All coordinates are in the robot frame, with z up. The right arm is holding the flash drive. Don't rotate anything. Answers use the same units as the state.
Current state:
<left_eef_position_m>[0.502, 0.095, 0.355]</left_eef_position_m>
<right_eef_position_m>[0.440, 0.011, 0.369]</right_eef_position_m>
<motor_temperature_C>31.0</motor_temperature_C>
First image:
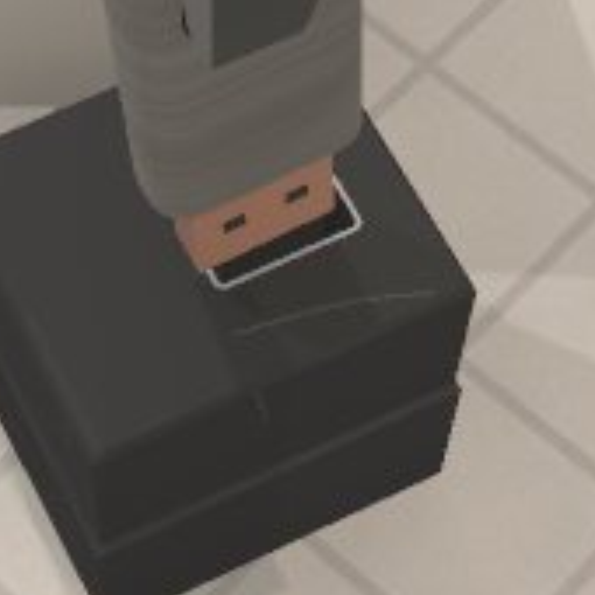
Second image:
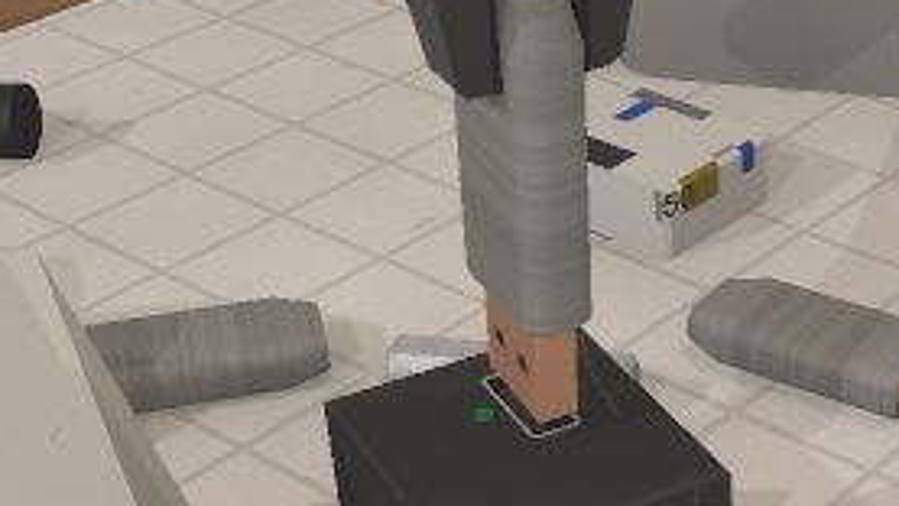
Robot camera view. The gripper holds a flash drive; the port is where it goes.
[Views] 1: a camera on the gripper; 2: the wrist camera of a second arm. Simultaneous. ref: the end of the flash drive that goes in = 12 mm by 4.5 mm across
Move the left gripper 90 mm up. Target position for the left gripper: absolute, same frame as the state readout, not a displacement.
[0.502, 0.095, 0.445]
